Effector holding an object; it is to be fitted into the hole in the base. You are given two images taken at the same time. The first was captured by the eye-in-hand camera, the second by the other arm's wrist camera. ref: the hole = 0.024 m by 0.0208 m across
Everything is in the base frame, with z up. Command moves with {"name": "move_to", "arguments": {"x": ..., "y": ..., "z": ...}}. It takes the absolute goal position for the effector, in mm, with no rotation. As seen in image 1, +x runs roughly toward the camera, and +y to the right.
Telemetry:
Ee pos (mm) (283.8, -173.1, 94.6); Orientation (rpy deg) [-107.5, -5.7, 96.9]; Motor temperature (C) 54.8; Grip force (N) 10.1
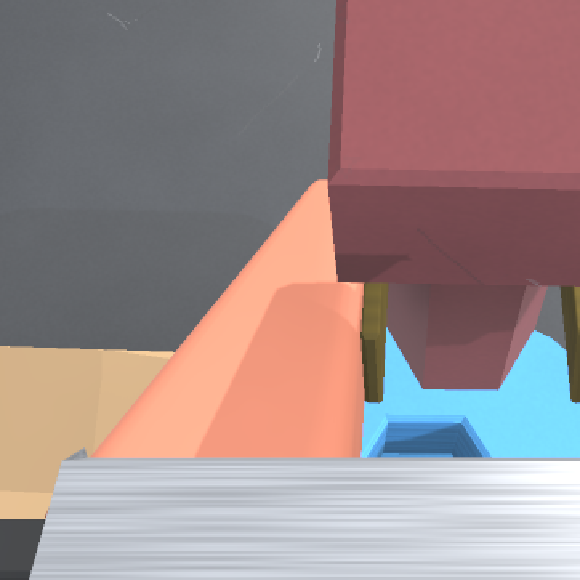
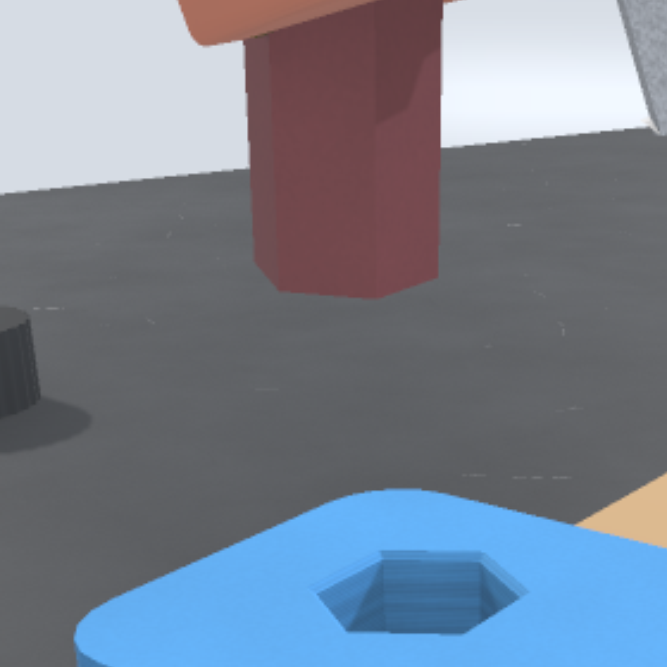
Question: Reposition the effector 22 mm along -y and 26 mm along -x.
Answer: {"name": "move_to", "arguments": {"x": 257.8, "y": -195.1, "z": 94.6}}
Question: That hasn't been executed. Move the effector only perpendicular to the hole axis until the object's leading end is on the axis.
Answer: {"name": "move_to", "arguments": {"x": 294.0, "y": -173.4, "z": 94.6}}
